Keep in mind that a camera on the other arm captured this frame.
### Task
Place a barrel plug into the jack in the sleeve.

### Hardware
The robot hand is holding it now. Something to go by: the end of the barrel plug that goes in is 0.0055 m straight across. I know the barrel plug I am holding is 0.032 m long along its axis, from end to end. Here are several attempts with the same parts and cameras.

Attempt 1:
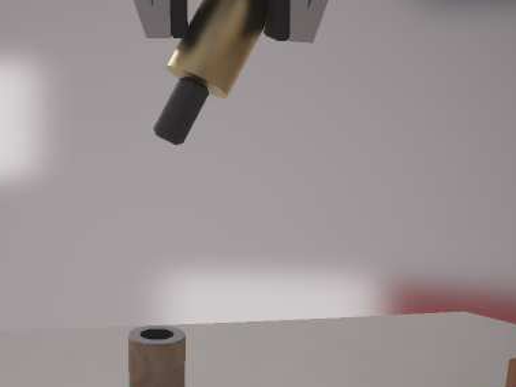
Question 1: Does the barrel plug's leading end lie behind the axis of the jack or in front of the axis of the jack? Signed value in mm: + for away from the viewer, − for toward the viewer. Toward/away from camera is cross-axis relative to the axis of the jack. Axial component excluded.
-0.8
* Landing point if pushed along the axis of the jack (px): (165, 335)

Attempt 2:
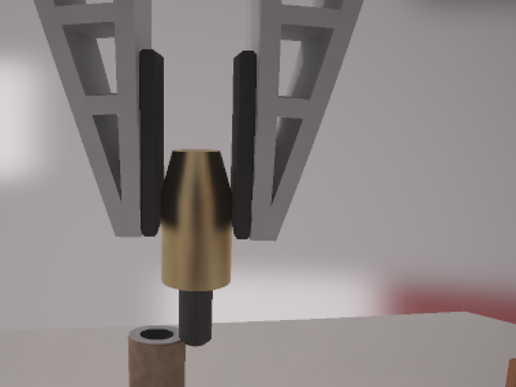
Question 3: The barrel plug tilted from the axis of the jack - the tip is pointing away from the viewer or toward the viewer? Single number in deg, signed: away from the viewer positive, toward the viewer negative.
+5
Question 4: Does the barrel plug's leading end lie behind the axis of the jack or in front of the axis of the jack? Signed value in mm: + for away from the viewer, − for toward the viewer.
-4.4
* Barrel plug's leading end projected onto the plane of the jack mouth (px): (195, 343)

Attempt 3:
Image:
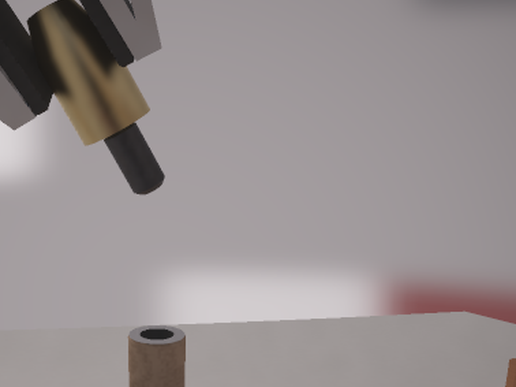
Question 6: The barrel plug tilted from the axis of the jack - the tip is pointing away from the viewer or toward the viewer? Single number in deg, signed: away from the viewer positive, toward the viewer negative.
+14
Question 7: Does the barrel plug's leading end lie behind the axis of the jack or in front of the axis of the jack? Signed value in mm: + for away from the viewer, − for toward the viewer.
-6.2
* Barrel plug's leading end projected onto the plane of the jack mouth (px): (151, 346)

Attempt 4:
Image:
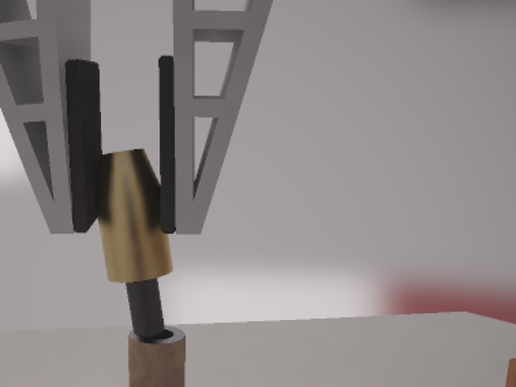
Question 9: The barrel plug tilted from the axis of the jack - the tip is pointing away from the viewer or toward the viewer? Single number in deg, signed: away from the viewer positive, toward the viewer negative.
0
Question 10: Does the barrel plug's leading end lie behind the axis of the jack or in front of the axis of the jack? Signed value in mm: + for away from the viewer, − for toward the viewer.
-1.5
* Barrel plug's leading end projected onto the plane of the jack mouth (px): (149, 337)

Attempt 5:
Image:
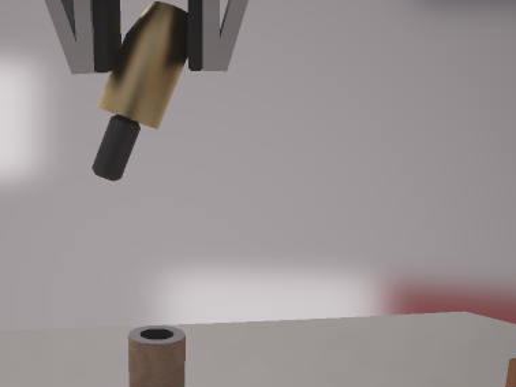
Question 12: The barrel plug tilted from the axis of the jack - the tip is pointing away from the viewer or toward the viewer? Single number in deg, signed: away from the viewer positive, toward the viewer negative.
+4
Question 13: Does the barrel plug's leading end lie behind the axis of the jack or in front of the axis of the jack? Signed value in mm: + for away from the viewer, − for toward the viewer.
+3.7
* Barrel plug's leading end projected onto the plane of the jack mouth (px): (108, 328)

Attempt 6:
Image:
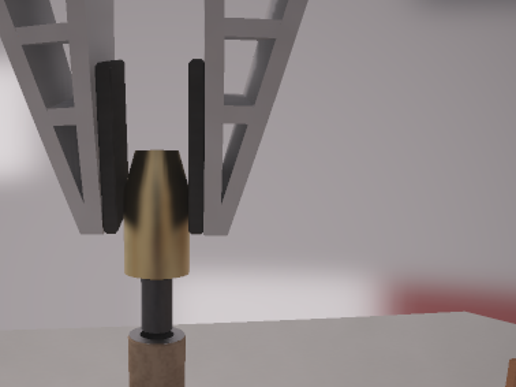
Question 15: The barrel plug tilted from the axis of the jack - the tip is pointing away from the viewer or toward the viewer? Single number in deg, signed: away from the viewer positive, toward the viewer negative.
0
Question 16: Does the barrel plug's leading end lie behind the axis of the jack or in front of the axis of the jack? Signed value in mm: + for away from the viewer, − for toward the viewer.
0.0
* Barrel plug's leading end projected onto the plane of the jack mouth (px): (156, 334)
